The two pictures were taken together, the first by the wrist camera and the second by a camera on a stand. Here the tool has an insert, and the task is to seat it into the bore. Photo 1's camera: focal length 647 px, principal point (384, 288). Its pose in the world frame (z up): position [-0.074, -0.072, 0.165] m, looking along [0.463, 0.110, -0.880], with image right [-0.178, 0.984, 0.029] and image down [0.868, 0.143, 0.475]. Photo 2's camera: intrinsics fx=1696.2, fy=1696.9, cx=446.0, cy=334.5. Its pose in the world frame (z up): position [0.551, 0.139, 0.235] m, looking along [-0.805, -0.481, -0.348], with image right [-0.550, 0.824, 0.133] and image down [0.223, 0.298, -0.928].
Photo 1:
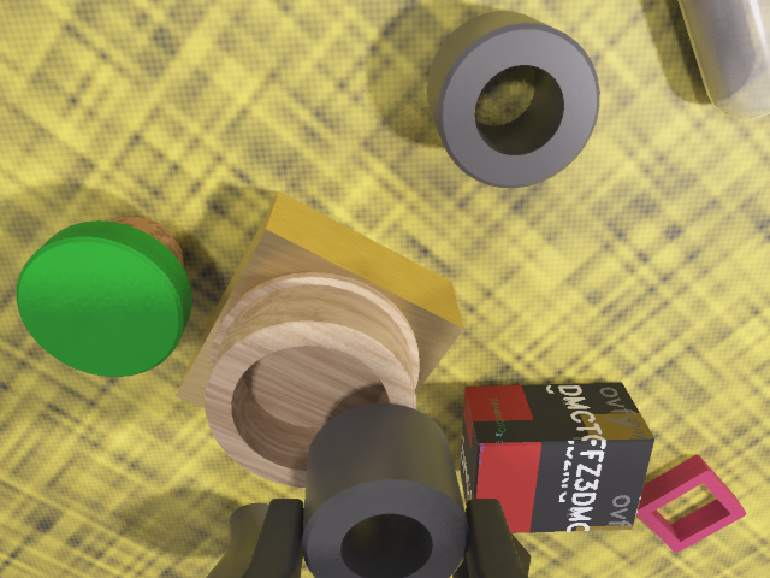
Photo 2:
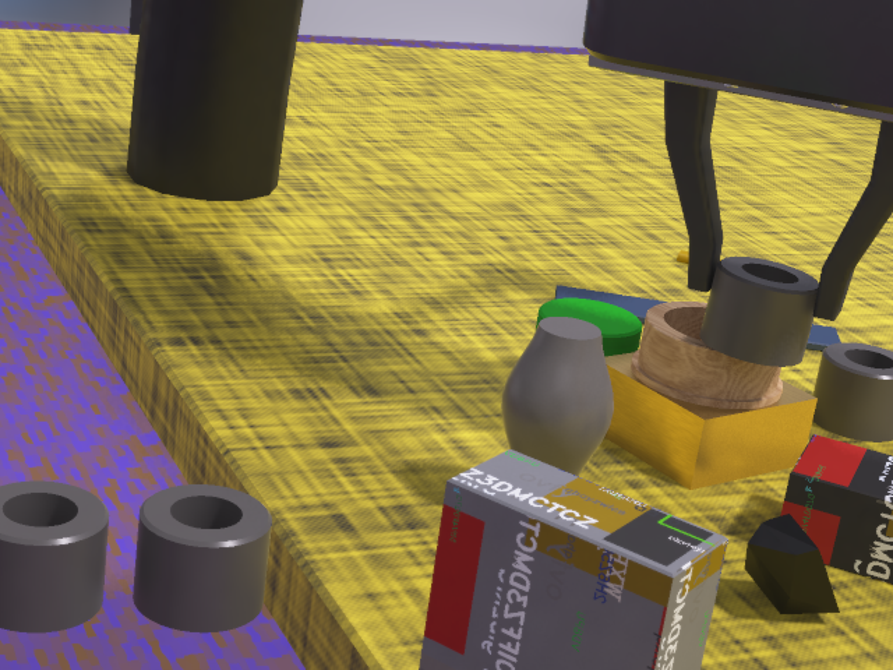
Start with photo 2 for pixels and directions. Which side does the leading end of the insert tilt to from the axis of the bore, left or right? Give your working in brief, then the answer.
Leading end at (750, 346)
20 mm back along its center line: (765, 290)
If it were straight, that would be at (762, 290)
The difference has a component of 2.8 px right
At about 3.06 px/mm, that's 2.8 / 3.06 = 0.9 mm
Its back end leans asin(0.9 / 20) = 3° that way, so its leading end points left
Answer: Left
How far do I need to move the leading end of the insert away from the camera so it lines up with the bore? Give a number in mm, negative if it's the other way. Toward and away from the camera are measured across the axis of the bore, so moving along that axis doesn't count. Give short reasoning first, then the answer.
Photo 2: leading end at (750, 346), bore at (716, 325)
Photo 1: leading end at (379, 462), bore at (311, 412)
Let g be the gap along the axis, d the offset away from photo 2's camera, and s the offset to the right in photo 2
s ≈ 12.8 mm
In photo 2 it looks -4.6 mm out along the axis: 0.95 g + 0.32 d = -4.6
In photo 1 it looks 10.5 mm out along the axis: 0.63 g - 0.73 d - 0.25 s = 10.5
Solving: g = 1.1 mm, d = -17.8 mm
Answer: 17.8
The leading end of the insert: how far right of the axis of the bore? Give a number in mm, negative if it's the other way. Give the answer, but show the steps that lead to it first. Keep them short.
Leading end at (750, 346), bore at (716, 325)
Gap along the axis ≈ 1.2 mm
Pushed straight in, it lands at (750, 349)
Its miss has a component of 37.9 px right
Scale that way ≈ 2.96 px/mm
Offset = 37.9 / 2.96 = 12.8 mm
Answer: 12.8
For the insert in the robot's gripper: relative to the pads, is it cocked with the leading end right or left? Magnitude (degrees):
Left, 4°
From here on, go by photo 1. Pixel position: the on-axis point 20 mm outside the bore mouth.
(304, 474)
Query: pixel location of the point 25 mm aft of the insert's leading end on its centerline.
(386, 543)
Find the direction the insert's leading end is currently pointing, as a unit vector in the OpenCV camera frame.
[-0.07, -0.44, 0.90]
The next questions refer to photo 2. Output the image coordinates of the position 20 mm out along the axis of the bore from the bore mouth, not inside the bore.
(727, 271)
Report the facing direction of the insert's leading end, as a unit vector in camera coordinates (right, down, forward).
[-0.18, 0.93, 0.32]
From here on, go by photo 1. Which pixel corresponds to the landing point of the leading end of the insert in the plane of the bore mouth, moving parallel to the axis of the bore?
(379, 459)
